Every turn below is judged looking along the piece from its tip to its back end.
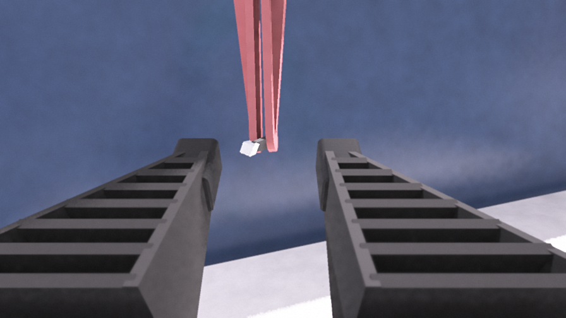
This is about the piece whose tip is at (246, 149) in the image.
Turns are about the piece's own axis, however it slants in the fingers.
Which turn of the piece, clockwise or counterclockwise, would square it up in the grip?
counterclockwise
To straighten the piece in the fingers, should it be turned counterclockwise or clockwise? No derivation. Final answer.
counterclockwise
